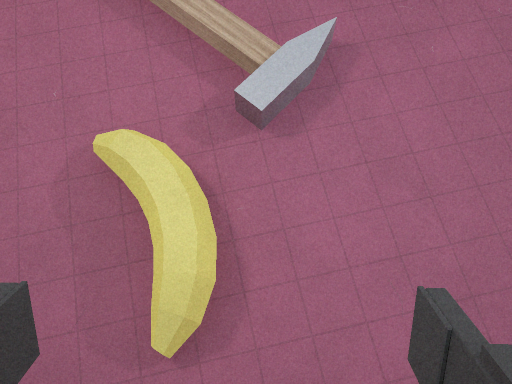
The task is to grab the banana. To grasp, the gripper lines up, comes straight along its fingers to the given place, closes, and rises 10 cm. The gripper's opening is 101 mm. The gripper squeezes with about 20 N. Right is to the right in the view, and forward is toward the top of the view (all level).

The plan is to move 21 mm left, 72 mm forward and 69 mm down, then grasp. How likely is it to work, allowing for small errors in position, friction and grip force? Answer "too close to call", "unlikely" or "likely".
too close to call

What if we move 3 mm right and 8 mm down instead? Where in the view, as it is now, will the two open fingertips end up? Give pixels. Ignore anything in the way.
[59, 321] and [414, 326]

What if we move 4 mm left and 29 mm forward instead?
[41, 216] and [385, 220]
